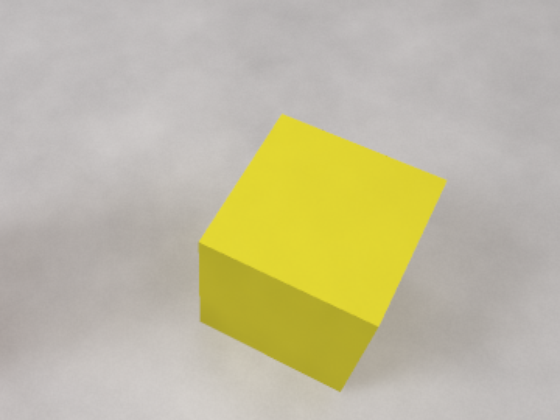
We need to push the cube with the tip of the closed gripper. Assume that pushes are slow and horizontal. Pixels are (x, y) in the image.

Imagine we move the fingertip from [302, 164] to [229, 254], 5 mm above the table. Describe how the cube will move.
It slides, and turns counterclockwise by about 35° (seen from above).
